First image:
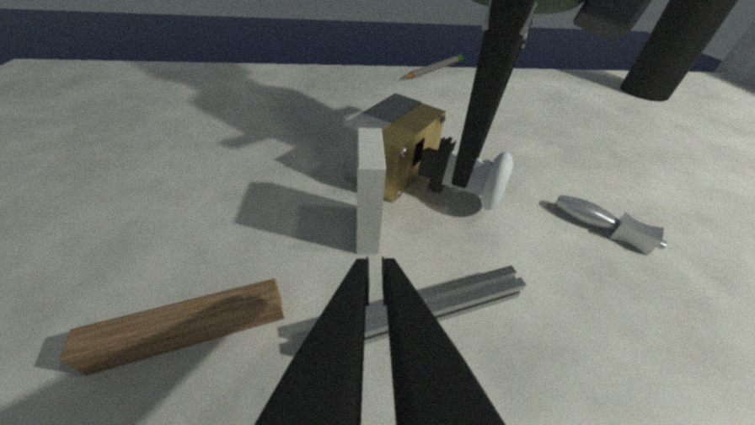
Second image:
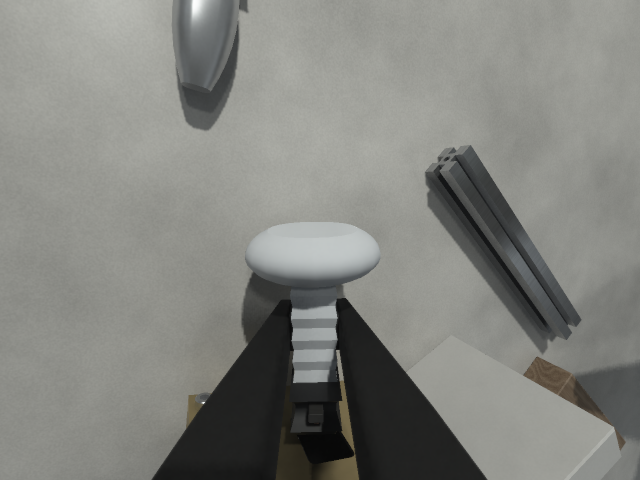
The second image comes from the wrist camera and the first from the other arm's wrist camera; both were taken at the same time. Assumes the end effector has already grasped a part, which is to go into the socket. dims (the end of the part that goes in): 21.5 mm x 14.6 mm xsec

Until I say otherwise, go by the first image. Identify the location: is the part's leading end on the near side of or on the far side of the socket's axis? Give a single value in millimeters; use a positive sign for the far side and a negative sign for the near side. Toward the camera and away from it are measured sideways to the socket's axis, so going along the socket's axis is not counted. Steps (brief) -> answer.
The first image: tip at (422, 160), socket at (418, 152)
The second image: tip at (315, 412), socket at (320, 435)
Let g be the gap along the axis, d the offset away from the first image's camera, and s the offset downward in the first image
s ≈ 4.9 mm
In the first image it looks 5.4 mm out along the axis: 0.94 g + 0.34 d = 5.4
In the second image it looks -2.8 mm across the axis (right is positive): -0.99 d + 0.13 s = -2.8
Solving: g = 4.5 mm, d = 3.5 mm
Answer: 3.5

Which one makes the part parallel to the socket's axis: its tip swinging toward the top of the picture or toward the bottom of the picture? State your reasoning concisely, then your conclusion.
Tip at (422, 160)
50 mm back along its center line: (482, 177)
If it were straight, that would be at (479, 184)
The difference has a component of 7.5 px toward the top of the picture
At about 1.32 px/mm, that's 7.5 / 1.32 = 5.7 mm
Its tail end leans asin(5.7 / 50) = 7° that way, so its tip points toward the bottom of the picture
Answer: Up

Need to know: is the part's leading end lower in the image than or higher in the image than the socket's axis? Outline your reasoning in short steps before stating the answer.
Tip at (422, 160), socket at (418, 152)
Gap along the axis ≈ 4.5 mm
Pushed straight in, it lands at (417, 158)
Its miss has a component of 6.0 px toward the bottom of the picture
Scale that way ≈ 1.24 px/mm
Offset = 6.0 / 1.24 = 4.8 mm
Answer: Lower

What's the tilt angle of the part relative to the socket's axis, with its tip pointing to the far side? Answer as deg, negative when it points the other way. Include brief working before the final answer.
If it were straight, the part would be seen about 71° from end-on
It's seen about 78° from end-on
Its tail end leans 78 - 71 = 7° to the far side, so its tip points to the near side
Answer: -7

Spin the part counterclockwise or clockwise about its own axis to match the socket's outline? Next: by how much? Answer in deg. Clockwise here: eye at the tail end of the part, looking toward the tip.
Counterclockwise, 20°
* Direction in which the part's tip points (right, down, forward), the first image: [-0.90, -0.31, 0.29]
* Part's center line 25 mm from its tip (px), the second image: (314, 350)
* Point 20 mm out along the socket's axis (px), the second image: (328, 382)
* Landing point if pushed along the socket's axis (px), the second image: (314, 424)
